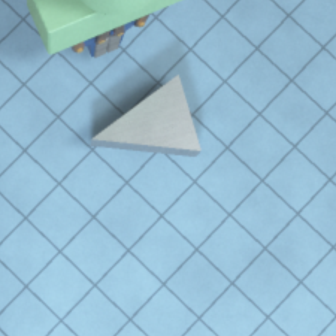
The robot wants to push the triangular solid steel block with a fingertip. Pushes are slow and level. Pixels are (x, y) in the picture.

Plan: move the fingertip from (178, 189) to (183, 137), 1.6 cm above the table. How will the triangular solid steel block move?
It slides, and turns counterclockwise by about 25° (seen from above).
